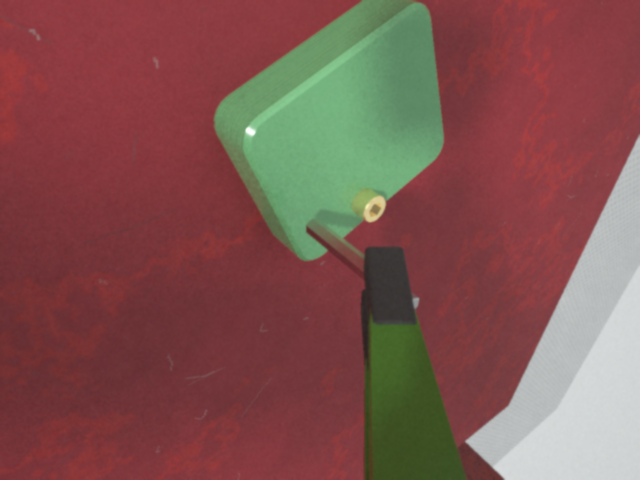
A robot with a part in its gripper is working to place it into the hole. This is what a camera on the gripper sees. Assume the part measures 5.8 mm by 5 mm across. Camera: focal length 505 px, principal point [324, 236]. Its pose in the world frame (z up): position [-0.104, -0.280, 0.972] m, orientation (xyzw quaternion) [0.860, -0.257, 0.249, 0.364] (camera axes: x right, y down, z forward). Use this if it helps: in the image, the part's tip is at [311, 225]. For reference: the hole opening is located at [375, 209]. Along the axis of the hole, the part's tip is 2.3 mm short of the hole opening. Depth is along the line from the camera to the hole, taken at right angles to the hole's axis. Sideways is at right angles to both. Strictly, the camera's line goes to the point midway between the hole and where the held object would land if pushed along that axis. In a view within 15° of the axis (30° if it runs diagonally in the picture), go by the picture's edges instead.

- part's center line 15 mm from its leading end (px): [342, 250]
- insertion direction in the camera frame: [-0.61, -0.50, 0.61]
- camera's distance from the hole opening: 18.3 cm
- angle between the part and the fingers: 40°
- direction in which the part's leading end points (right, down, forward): [-0.63, -0.51, 0.58]
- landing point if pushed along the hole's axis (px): [307, 221]
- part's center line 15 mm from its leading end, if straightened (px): [341, 249]

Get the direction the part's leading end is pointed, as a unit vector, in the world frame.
[-0.01, 0.03, -1.00]

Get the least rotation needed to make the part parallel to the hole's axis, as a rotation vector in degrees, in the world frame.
[-2, -1, 0]

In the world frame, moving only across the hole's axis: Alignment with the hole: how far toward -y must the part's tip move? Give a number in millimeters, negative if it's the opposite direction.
18

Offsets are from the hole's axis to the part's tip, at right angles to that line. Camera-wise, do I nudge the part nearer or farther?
farther

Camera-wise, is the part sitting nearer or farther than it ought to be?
nearer

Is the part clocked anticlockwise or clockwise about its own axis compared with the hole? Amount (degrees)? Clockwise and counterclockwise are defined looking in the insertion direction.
20° clockwise

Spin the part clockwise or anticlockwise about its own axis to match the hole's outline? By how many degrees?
20° anticlockwise
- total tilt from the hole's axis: 2°
